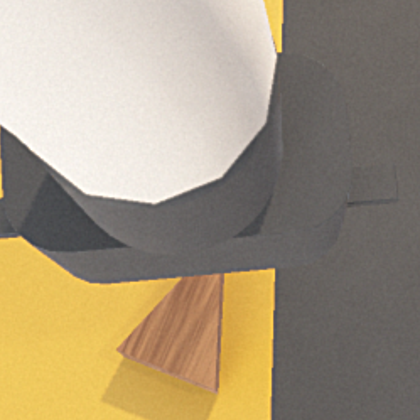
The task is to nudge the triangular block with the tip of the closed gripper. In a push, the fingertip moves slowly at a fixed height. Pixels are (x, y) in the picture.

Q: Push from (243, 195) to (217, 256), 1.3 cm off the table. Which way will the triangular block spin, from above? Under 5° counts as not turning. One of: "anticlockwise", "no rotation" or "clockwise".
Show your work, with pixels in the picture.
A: In the picture, it goes mostly down.
The center of mass is at (187, 327).
The push's line passes through the center of mass.
Pushing down, through the center of mass, slides it with almost no turn.
Answer: no rotation
